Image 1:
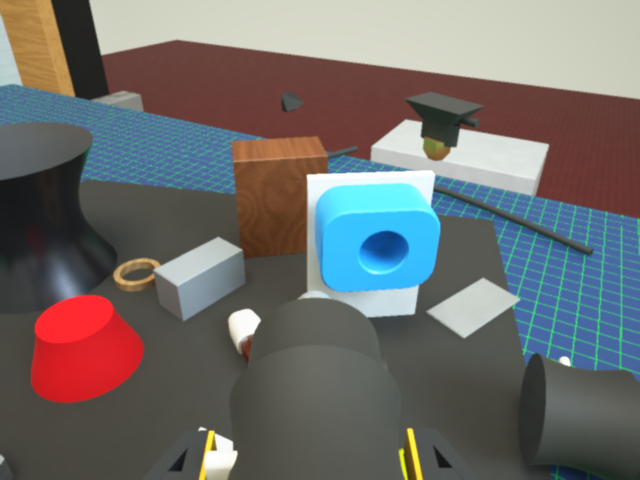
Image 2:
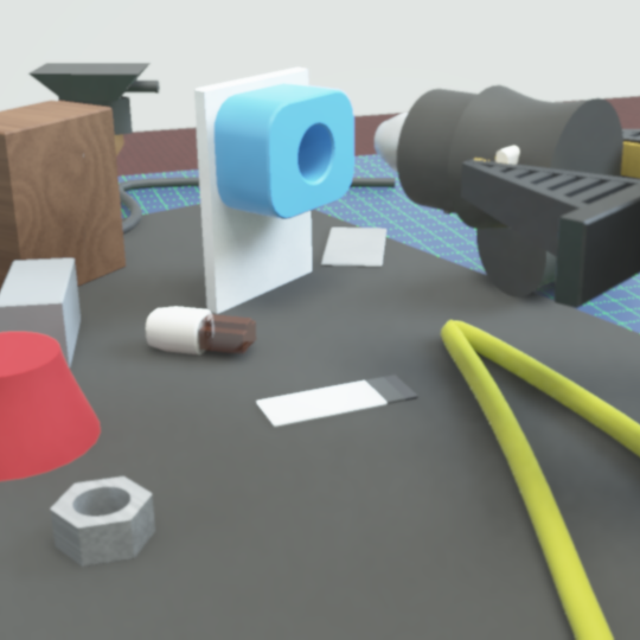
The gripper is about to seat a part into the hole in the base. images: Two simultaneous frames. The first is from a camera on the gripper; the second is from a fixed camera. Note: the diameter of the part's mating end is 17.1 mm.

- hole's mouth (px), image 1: [383, 253]
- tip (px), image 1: [314, 304]
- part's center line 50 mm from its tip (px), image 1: [315, 467]
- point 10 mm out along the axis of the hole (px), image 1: [389, 267]
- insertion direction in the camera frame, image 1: [-0.12, -0.52, 0.85]
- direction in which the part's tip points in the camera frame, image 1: [-0.02, -0.52, 0.86]
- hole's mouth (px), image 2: [316, 153]
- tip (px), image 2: [385, 139]
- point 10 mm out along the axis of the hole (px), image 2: [340, 157]
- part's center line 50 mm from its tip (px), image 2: [535, 166]
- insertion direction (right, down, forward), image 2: [-0.83, -0.21, 0.51]
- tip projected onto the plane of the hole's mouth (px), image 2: [251, 118]
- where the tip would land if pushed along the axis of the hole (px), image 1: [301, 219]
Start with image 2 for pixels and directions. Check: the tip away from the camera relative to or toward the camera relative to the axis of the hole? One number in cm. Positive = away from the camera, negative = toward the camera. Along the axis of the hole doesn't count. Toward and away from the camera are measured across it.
-3.6
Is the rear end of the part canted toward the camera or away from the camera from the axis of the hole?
toward
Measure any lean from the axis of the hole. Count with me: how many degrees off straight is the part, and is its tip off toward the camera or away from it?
5 degrees, away from the camera.
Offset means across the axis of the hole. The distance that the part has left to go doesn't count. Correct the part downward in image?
Yes
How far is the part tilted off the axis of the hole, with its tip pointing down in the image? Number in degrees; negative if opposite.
-1
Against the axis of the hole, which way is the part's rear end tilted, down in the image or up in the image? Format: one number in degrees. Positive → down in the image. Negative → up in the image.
1
